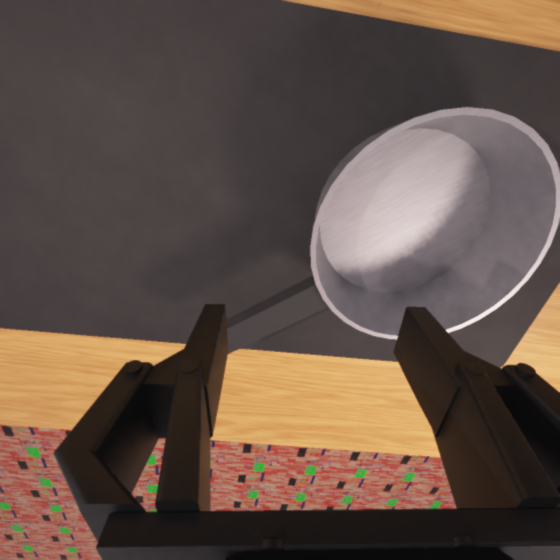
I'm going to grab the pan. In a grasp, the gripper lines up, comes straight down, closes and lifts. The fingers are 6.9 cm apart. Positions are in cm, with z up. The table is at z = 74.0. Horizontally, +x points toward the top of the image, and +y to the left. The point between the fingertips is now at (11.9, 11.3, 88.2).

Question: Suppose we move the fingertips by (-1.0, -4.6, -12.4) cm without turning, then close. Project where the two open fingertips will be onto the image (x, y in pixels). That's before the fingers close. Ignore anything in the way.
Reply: (309, 235) and (398, 236)

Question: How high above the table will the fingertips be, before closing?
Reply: 1.8 cm

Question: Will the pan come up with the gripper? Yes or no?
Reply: No
